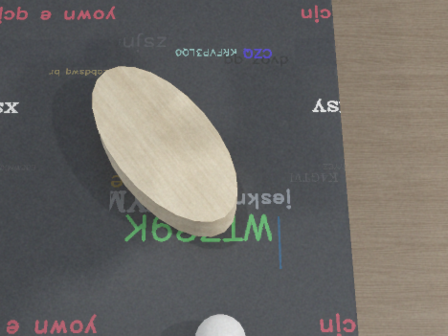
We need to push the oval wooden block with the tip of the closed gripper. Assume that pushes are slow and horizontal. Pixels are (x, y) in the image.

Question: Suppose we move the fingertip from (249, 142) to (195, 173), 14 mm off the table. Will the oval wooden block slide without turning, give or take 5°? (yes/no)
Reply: no
